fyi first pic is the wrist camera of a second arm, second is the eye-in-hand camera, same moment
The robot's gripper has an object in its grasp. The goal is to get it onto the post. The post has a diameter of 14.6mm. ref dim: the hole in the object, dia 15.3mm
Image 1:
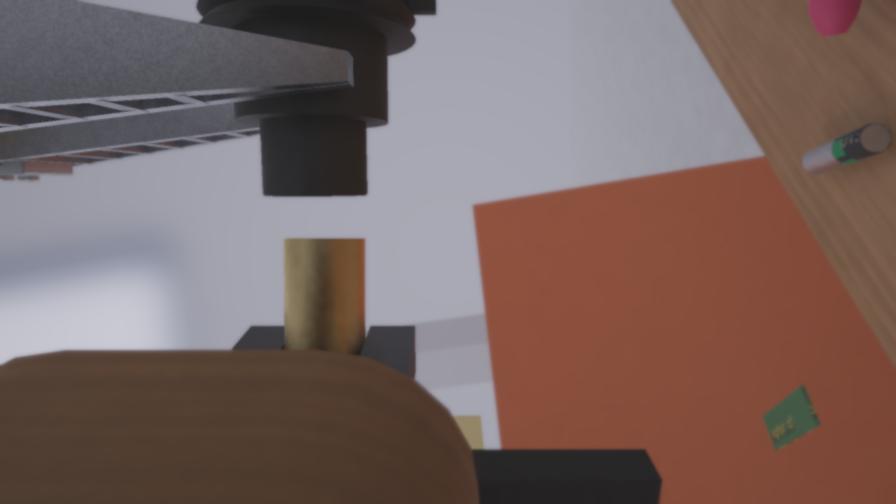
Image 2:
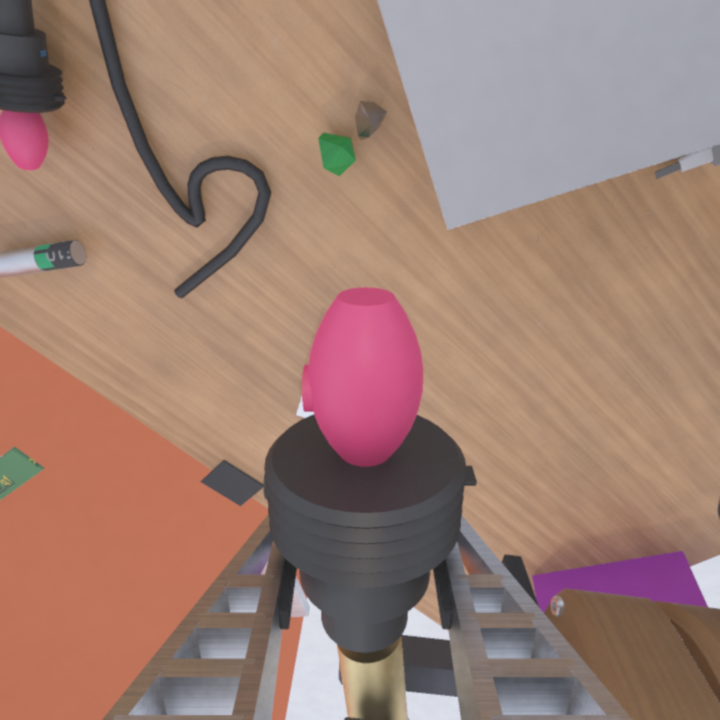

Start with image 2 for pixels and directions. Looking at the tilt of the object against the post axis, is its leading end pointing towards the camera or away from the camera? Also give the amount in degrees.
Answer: Away, 1 degree
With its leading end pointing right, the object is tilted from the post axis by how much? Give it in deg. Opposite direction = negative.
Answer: -5
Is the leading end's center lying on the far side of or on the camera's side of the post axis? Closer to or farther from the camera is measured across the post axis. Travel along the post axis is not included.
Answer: Camera's side
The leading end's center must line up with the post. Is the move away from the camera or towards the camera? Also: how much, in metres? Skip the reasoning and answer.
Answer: Away, 0.0015 m
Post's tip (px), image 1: (324, 238)
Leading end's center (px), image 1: (316, 195)
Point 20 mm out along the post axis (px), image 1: (324, 128)
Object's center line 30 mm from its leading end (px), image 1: (311, 25)
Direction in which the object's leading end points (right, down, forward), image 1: [0.00, 0.99, 0.12]
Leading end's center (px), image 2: (364, 614)
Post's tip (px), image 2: (368, 633)
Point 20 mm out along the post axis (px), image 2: (360, 566)
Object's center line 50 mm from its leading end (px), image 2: (365, 414)
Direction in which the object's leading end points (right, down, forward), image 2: [0.00, 0.91, 0.42]
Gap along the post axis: 0.0078 m
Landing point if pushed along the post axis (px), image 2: (367, 639)
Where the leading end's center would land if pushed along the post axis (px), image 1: (316, 238)
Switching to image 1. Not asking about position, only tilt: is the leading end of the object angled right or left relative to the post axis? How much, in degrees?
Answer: Right, 1 degree
